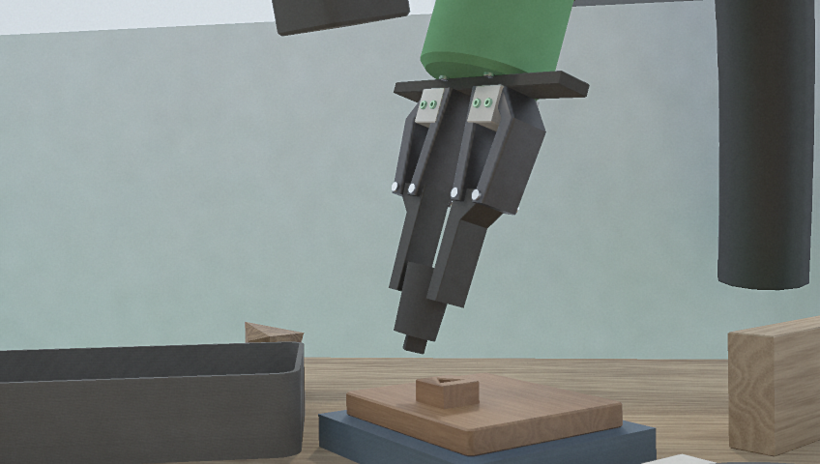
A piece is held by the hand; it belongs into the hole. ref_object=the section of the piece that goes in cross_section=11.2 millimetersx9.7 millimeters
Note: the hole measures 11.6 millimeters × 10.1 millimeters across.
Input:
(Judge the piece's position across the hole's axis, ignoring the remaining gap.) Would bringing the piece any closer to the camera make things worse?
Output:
No
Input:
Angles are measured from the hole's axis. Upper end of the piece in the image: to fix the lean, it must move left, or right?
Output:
left
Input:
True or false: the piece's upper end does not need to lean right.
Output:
true
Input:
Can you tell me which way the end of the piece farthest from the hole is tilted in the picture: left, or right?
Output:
Right
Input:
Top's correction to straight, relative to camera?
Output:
5° toward the camera.
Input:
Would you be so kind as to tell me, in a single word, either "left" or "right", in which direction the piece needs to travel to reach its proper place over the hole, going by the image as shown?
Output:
right
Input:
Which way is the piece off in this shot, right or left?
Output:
It's off to the left.
